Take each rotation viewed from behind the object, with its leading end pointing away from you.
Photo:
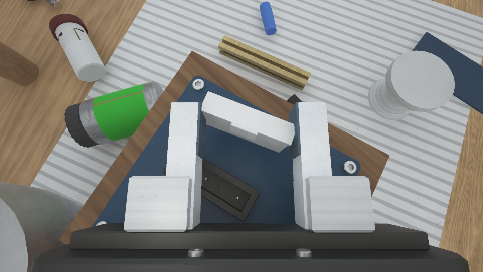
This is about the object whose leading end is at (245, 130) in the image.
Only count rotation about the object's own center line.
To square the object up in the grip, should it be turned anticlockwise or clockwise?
Anticlockwise
